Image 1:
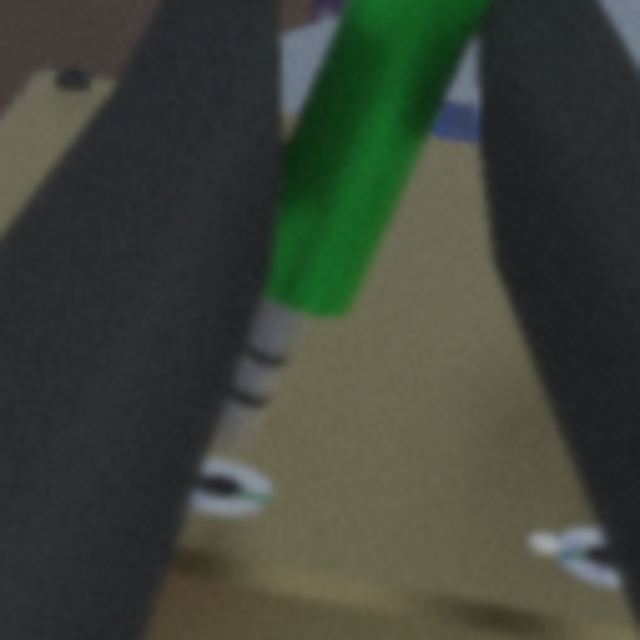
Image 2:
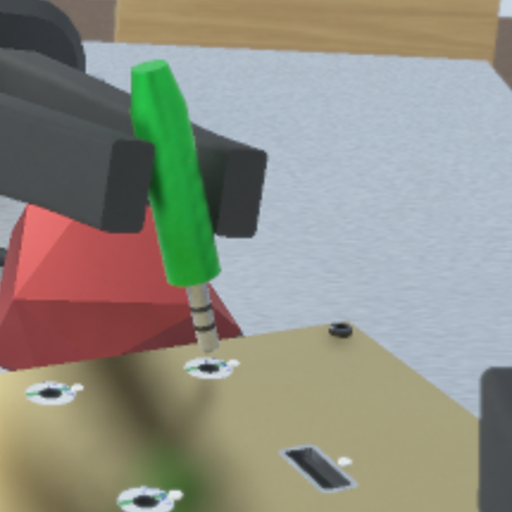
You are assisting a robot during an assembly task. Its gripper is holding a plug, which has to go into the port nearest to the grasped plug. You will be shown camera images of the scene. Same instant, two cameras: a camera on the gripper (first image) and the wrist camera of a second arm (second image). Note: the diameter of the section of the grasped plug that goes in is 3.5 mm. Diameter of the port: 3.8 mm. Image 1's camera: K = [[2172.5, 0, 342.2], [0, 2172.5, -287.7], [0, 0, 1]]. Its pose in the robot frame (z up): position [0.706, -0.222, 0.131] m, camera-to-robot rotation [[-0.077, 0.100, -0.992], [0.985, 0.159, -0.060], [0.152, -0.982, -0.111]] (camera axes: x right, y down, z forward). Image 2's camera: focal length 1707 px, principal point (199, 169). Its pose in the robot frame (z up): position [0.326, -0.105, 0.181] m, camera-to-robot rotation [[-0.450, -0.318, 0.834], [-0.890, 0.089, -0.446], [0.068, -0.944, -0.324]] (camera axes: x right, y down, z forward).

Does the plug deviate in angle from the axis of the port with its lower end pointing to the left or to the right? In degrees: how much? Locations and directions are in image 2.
right, 15°
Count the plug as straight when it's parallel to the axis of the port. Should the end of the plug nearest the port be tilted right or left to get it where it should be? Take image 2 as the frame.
left
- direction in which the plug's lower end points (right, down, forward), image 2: [0.19, 0.92, 0.34]
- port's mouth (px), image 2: (208, 368)
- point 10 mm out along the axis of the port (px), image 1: (238, 356)
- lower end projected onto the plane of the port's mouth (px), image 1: (218, 486)
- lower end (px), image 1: (224, 441)
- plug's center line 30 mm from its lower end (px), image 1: (380, 85)
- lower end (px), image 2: (210, 349)
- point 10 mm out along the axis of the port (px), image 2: (212, 314)
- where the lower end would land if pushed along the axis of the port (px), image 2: (208, 368)
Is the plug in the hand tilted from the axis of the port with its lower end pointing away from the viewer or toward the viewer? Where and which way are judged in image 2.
away
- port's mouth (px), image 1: (218, 486)
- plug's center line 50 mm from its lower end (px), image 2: (150, 69)
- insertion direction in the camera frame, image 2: [-0.07, 0.94, 0.32]
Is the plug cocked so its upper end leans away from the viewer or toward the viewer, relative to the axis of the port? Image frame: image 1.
toward
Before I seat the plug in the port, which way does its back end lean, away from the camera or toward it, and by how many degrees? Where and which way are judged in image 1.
Toward the camera, by 7 degrees.
